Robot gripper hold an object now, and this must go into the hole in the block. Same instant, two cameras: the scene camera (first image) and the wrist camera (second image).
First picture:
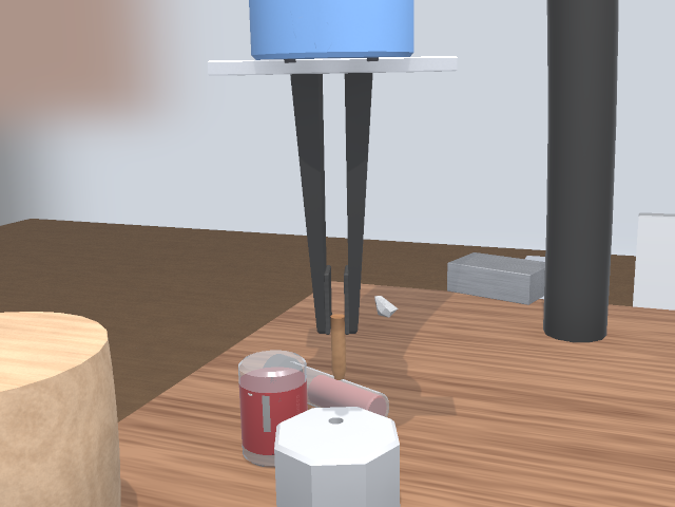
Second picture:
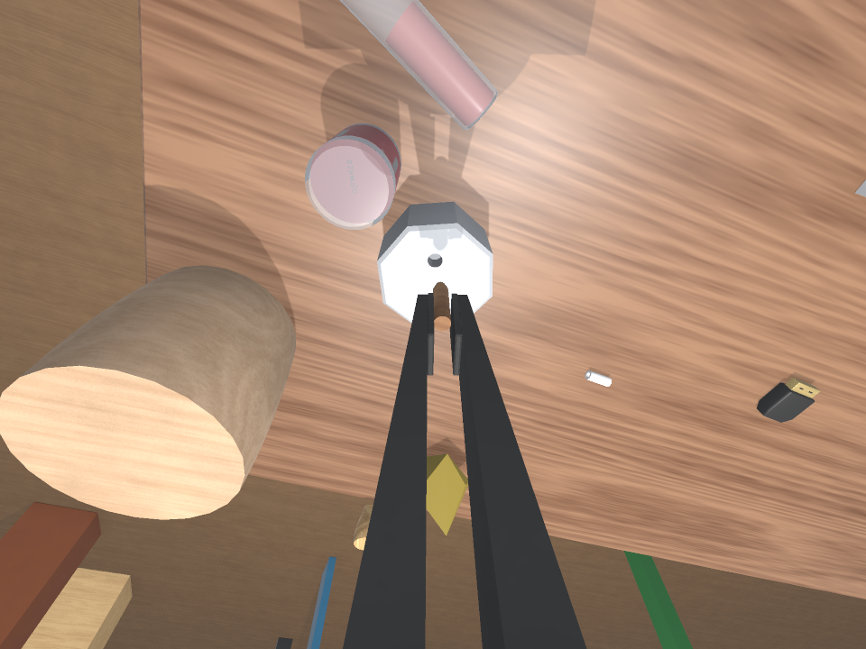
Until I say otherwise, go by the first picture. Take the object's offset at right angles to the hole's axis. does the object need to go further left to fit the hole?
yes
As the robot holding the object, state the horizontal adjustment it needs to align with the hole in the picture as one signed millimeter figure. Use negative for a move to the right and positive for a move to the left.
+2.0 mm
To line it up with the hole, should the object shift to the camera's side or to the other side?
the other side
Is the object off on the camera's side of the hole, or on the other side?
the camera's side
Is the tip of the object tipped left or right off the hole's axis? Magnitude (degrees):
0°
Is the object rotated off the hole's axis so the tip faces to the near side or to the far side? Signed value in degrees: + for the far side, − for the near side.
0
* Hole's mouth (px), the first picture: [335, 420]
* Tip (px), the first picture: [339, 378]
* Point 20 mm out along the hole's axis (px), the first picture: [335, 381]
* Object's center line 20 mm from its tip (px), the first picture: [338, 337]
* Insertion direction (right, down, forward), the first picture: [0.02, 0.98, 0.22]
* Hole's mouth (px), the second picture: [435, 260]
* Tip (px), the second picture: [440, 286]
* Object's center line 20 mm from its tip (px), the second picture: [441, 310]
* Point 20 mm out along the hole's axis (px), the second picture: [435, 279]
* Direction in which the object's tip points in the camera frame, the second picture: [-0.01, -0.54, 0.84]
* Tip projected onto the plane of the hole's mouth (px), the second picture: [439, 264]
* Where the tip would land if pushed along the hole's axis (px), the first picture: [340, 422]
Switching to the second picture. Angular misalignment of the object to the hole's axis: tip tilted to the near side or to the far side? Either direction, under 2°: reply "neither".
neither
